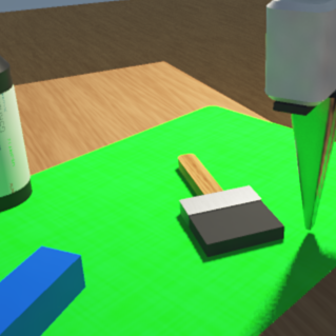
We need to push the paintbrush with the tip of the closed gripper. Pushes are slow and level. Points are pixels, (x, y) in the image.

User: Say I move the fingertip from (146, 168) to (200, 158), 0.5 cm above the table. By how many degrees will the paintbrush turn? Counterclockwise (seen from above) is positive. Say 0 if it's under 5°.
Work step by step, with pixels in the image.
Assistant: In the image, it goes mostly right.
The center of mass is at (219, 204).
The push's line passes above the center of mass.
Pushing right, above the center of mass, turns it clockwise.
Answer: -12
